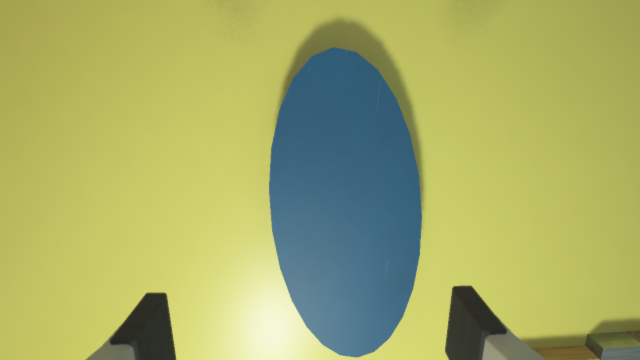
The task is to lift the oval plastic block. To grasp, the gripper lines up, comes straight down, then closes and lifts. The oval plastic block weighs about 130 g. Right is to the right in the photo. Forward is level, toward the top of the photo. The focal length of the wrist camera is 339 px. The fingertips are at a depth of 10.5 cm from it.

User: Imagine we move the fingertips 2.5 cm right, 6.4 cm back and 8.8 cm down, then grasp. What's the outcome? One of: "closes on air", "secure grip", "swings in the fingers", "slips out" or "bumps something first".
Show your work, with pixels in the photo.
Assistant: Open fingertips: (282, 314) and (420, 311)
Their height above the table: 0.8 cm
Way in: clear.
The fingers overlap it by 0.4 cm from their tips.
Width at the pads: 6.8 cm
Once gripped, the pads press on it about 20° from head-on.
Weight: about 130 g
Center of mass: (345, 219), 6.1 cm horizontally from the middle of where it's gripped
The pads can hold that.
Answer: secure grip

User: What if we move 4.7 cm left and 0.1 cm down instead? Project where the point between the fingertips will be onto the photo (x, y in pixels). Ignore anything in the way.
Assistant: (157, 324)

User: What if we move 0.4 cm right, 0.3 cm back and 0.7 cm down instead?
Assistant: (323, 314)
